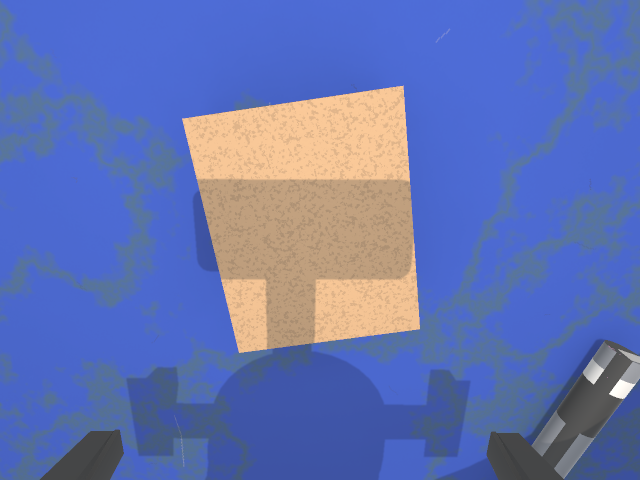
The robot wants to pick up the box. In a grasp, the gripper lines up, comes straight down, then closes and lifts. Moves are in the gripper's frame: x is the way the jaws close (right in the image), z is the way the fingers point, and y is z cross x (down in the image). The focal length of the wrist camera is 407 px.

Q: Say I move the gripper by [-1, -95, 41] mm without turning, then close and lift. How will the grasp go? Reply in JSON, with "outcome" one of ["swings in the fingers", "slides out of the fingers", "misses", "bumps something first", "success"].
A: {"outcome": "slides out of the fingers"}

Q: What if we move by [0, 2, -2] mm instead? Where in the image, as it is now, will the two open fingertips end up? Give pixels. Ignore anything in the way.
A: [120, 453] and [489, 455]

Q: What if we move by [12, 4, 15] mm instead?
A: [183, 412] and [504, 414]
